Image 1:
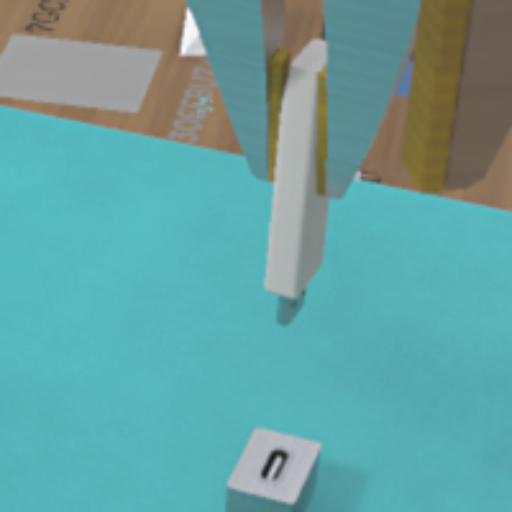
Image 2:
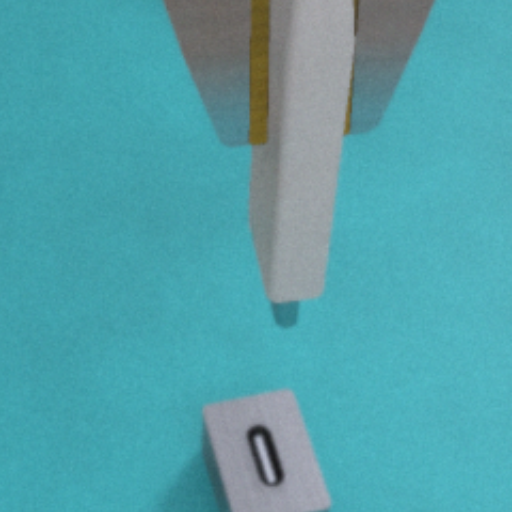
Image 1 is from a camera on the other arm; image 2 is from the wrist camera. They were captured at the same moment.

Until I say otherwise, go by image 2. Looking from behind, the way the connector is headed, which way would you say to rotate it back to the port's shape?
Counterclockwise.
